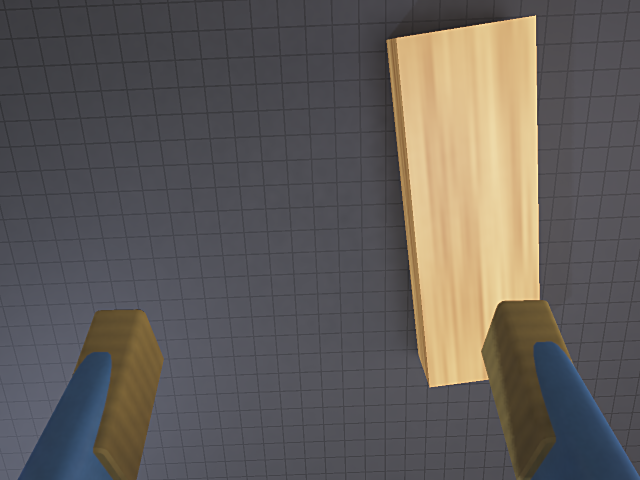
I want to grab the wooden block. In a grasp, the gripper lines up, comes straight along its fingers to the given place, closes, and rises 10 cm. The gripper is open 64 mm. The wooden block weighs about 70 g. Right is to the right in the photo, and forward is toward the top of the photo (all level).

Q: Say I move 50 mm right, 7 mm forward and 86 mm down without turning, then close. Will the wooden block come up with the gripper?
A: Yes.
